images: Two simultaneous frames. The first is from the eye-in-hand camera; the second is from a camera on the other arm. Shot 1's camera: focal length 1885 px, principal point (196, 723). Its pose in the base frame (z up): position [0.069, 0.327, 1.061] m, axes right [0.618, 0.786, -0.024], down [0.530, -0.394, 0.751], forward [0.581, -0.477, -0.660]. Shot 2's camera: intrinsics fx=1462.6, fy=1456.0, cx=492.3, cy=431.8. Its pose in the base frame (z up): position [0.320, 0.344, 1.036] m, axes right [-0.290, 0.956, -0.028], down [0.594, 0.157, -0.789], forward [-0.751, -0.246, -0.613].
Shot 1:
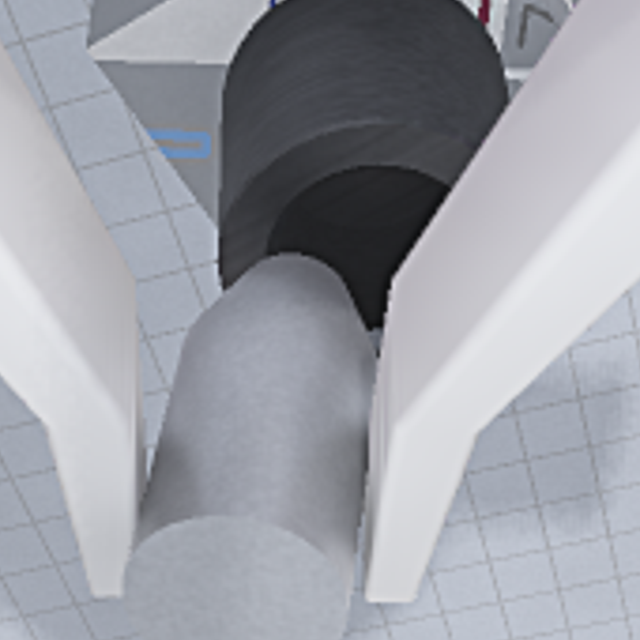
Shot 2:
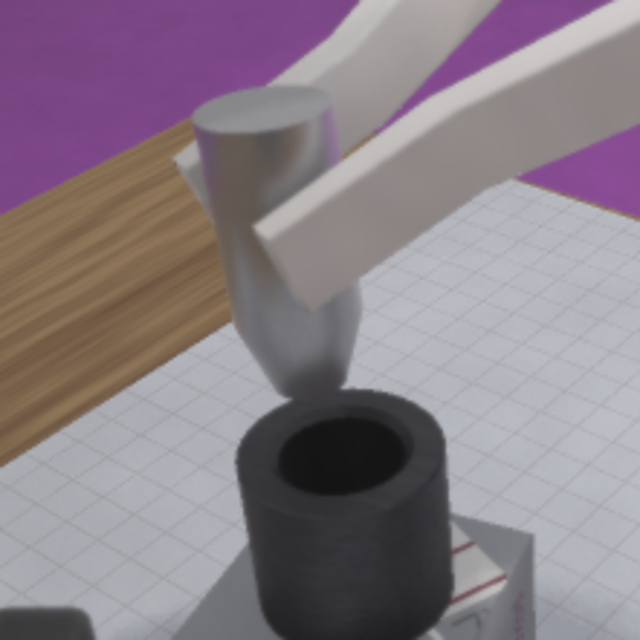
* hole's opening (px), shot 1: (373, 260)
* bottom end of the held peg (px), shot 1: (293, 302)
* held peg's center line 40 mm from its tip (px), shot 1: (238, 582)
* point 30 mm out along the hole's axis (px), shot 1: (386, 457)
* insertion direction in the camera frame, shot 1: [0.02, -0.75, 0.66]
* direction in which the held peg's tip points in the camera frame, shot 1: [0.15, -0.73, 0.66]
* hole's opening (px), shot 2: (340, 448)
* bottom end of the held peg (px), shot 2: (310, 381)
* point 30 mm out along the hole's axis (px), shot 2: (320, 277)
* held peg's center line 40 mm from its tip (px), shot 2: (265, 125)
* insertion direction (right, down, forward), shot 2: [0.03, 0.79, 0.61]
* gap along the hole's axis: 7.6 mm
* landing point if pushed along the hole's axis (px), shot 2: (315, 421)
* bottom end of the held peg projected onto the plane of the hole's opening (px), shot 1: (292, 256)

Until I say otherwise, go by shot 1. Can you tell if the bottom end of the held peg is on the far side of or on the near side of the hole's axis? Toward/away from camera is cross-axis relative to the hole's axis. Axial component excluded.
near side

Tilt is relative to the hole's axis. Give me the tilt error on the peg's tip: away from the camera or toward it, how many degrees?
Away from the camera, 2°

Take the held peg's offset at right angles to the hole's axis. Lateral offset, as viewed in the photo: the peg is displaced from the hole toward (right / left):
Left

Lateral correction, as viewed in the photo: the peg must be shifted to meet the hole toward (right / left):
Right

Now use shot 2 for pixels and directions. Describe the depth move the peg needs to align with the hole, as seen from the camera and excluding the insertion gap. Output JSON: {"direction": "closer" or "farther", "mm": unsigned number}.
{"direction": "closer", "mm": 7.5}
